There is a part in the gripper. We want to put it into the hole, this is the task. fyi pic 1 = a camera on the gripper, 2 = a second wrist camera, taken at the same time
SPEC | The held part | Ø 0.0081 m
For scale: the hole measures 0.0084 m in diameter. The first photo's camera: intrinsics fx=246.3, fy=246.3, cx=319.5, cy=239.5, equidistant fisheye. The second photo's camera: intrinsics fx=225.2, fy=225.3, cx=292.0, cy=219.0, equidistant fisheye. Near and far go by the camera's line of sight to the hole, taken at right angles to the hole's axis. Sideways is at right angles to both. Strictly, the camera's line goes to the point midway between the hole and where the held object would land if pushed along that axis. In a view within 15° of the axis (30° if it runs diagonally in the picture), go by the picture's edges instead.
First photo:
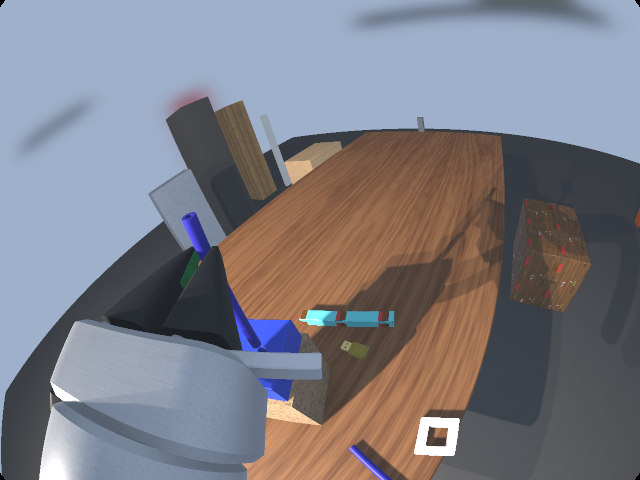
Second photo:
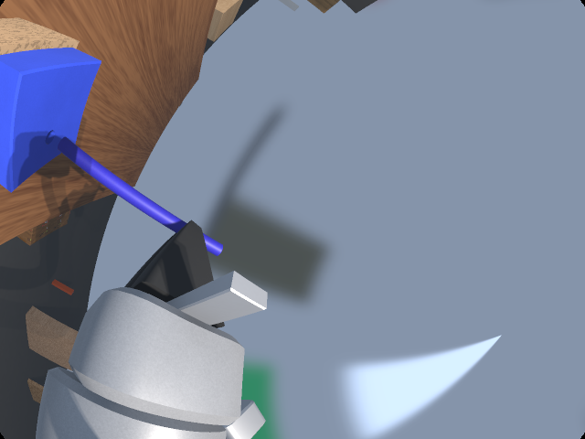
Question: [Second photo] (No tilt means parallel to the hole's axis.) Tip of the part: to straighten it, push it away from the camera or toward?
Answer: Away
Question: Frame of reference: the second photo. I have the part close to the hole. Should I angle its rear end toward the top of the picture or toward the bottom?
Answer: Top
